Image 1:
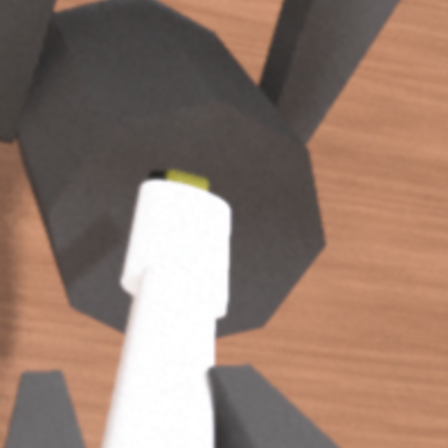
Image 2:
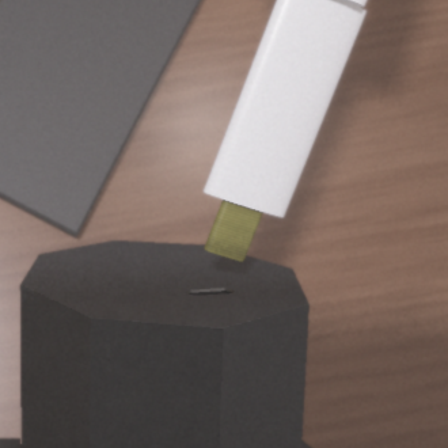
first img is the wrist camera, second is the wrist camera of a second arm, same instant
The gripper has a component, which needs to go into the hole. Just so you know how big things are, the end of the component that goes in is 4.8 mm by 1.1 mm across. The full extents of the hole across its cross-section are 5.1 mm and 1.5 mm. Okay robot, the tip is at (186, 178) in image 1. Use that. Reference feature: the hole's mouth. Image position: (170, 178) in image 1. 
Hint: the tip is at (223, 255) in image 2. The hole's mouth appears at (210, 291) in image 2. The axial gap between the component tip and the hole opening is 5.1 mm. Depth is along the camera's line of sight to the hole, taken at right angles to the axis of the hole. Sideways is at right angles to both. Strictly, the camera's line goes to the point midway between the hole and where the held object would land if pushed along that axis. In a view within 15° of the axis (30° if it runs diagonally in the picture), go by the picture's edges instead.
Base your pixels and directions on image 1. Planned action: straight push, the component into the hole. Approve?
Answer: No. Swing the component's back end 13° right and 14° farther from the camera, pivoting on its tip. Shift the component 1.7 mm left and 2.2 mm farther from the camera. Then push it straight in.
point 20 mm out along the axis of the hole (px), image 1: (220, 270)
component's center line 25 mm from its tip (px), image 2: (309, 37)
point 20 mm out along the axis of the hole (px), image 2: (216, 118)
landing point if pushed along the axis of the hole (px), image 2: (221, 299)
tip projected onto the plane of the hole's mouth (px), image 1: (174, 157)
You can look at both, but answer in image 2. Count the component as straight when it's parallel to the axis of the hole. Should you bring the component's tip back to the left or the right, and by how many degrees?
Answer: The right, 18°
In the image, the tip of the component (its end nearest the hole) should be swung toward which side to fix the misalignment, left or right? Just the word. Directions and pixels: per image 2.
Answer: right
